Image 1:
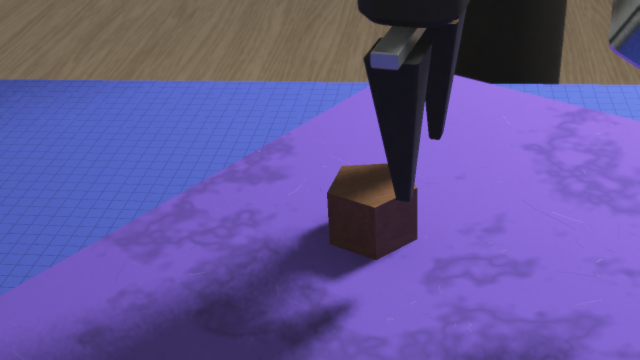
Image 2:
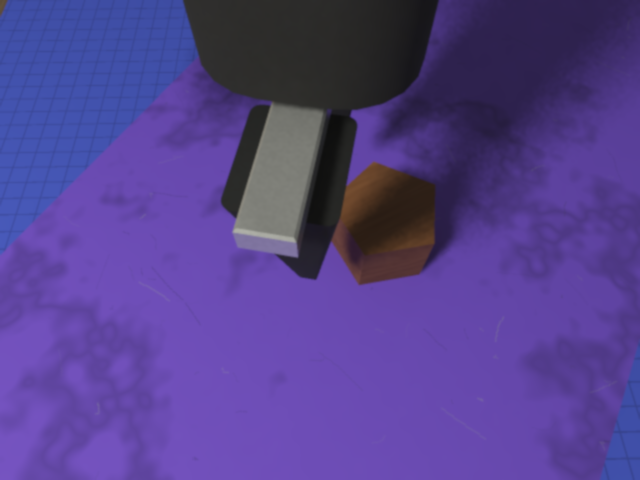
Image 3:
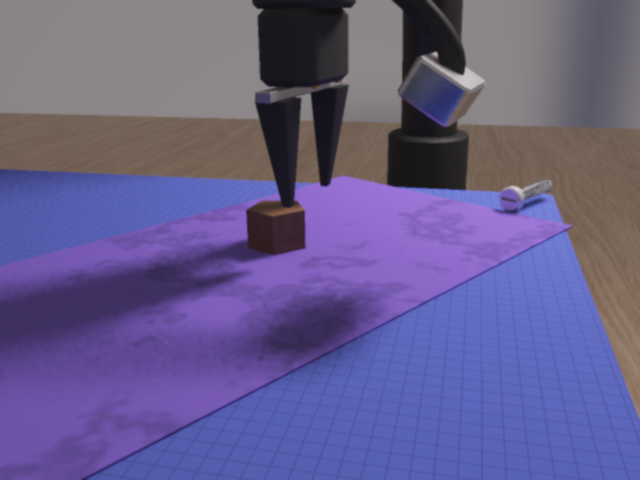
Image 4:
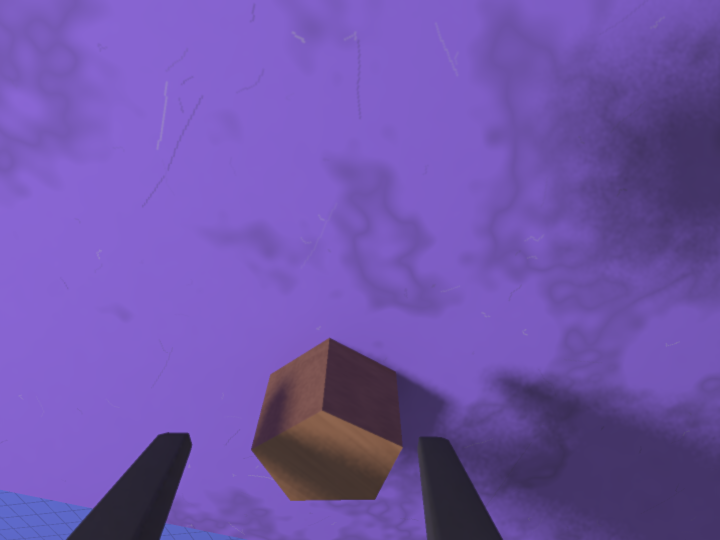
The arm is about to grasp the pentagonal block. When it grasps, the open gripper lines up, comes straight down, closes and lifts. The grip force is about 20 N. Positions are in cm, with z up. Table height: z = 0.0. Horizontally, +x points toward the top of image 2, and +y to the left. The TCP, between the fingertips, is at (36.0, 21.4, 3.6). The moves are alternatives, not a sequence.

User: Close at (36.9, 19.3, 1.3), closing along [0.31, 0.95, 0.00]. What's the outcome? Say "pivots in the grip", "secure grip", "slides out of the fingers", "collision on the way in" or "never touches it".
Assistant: secure grip

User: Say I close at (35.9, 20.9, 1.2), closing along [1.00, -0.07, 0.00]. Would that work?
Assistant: No

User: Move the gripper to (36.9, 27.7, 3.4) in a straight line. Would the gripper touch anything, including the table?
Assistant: No

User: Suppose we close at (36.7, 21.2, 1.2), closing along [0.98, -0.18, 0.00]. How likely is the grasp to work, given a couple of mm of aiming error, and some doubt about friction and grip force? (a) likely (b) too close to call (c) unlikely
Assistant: c

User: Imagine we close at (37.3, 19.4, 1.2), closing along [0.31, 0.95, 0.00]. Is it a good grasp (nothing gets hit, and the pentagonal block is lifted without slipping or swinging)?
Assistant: Yes.

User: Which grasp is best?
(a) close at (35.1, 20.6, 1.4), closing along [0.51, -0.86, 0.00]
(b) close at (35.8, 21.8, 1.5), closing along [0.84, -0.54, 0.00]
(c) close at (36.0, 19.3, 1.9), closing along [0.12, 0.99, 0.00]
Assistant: (c)
